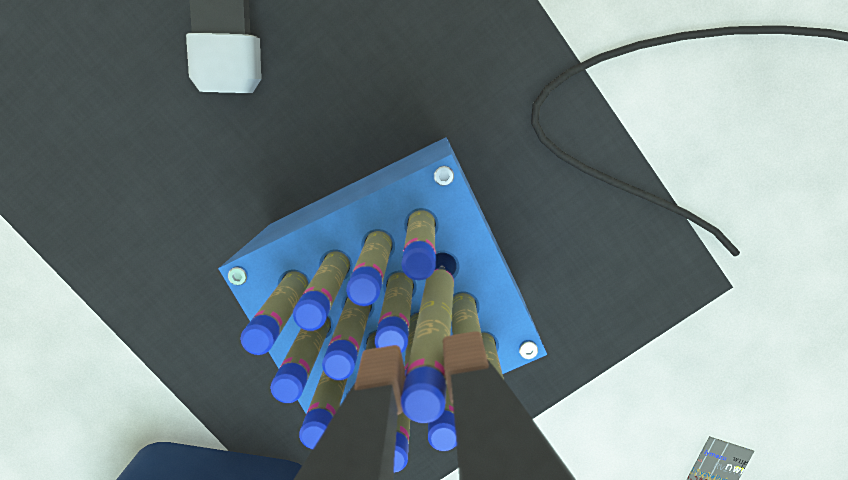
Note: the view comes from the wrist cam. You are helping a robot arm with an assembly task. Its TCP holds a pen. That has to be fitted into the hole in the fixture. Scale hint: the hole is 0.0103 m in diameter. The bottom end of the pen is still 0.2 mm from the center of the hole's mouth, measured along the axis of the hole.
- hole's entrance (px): [442, 266]
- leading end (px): [442, 266]
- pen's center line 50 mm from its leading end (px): [434, 322]
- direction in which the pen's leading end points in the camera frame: [0.07, -0.27, 0.96]
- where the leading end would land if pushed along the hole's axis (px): [442, 266]
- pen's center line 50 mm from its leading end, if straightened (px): [445, 319]
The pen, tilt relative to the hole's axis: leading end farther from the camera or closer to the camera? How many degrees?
closer, 1 degree
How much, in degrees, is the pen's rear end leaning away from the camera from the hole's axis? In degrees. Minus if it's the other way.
1
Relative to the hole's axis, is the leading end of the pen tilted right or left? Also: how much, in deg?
right, 4 degrees
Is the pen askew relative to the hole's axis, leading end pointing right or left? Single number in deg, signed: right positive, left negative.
4
